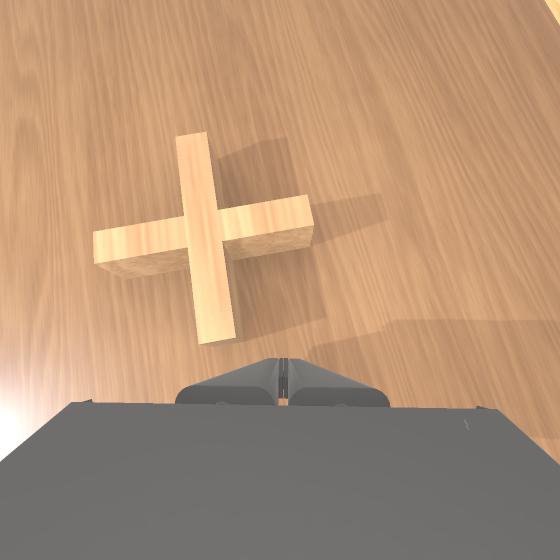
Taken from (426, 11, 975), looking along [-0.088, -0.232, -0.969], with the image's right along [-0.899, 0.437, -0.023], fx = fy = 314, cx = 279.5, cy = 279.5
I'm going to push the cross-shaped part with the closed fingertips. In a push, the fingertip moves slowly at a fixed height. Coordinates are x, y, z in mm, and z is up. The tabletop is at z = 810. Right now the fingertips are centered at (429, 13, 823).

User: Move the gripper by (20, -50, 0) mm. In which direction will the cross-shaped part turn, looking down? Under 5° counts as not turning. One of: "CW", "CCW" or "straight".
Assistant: CW
